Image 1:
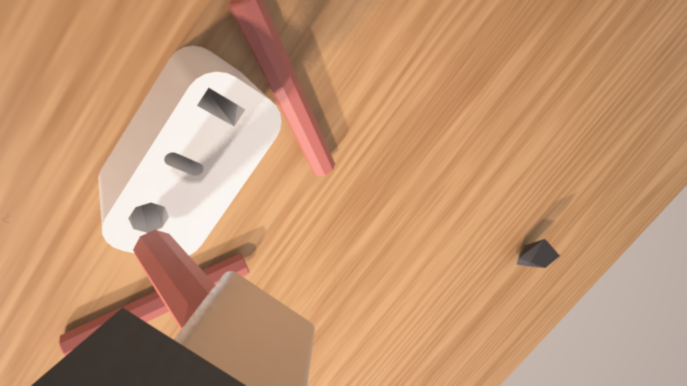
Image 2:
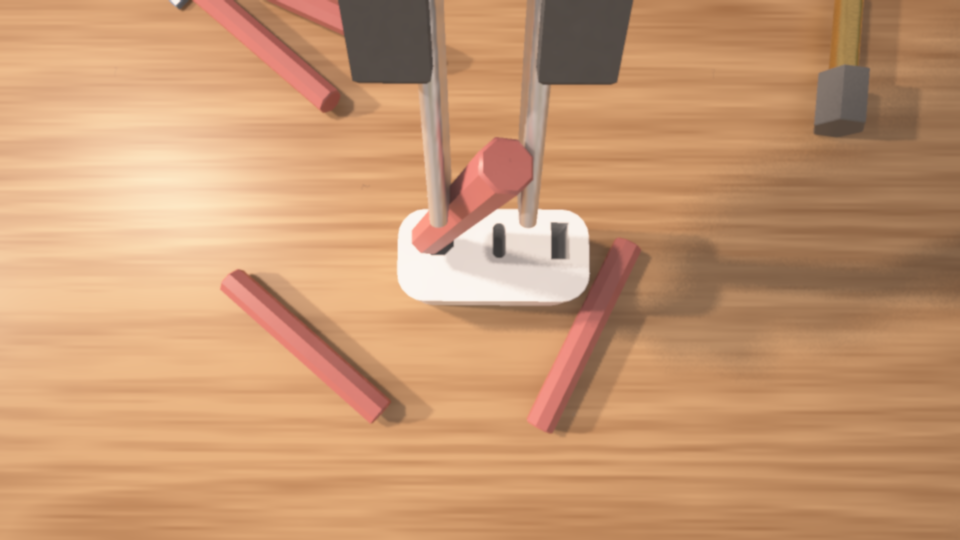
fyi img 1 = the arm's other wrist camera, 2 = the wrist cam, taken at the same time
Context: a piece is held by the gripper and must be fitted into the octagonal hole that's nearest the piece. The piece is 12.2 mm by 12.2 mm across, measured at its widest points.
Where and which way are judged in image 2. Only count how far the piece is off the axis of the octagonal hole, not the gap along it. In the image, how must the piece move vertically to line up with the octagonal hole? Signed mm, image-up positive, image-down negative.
+1 mm

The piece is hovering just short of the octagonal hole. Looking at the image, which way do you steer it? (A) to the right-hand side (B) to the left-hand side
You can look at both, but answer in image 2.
A

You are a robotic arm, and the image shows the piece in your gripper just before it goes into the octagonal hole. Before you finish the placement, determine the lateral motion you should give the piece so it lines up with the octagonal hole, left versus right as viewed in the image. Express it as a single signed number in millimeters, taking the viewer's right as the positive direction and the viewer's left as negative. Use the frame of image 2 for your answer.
+3 mm

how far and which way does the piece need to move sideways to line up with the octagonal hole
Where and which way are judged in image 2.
3 mm right

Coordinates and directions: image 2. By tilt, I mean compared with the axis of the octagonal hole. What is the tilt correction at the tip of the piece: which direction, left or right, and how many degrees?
Right, 16°

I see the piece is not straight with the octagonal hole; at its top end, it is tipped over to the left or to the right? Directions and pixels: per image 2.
It is tipped to the right.
